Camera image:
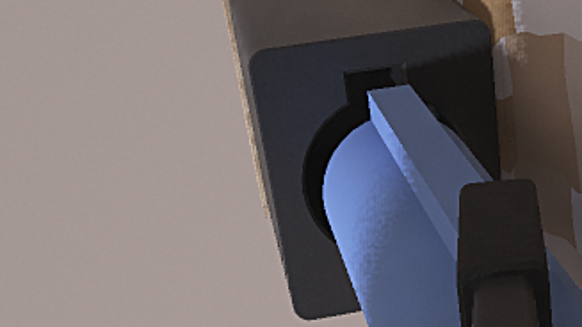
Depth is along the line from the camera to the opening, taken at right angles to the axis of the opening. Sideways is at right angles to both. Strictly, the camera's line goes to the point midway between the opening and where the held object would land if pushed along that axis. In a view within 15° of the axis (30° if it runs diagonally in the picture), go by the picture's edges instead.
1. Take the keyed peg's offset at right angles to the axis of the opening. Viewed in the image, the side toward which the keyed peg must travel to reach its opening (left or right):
Left
